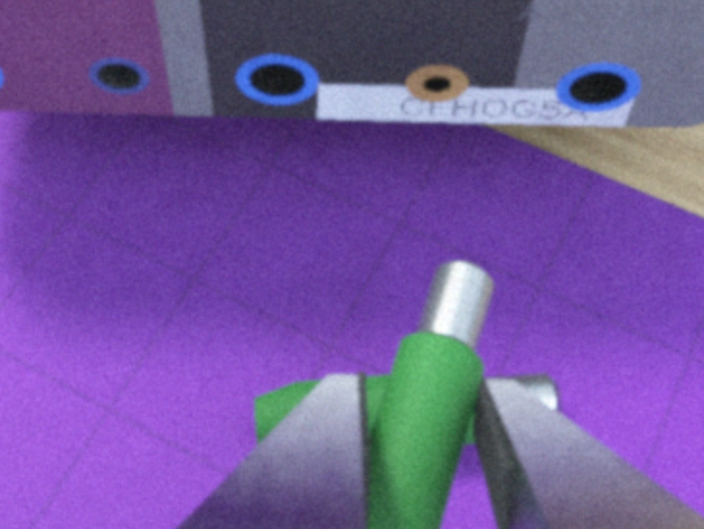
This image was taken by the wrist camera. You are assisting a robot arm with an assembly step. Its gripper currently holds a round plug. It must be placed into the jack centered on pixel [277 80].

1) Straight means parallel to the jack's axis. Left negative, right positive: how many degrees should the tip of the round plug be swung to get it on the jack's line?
-17°

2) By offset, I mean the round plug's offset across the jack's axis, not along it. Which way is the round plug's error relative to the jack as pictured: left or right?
Right

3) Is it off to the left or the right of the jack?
right

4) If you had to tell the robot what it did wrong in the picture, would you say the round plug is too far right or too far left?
I'd say it's too far right.

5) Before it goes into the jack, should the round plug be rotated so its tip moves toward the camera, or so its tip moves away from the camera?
It should be rotated so its tip moves toward the camera.
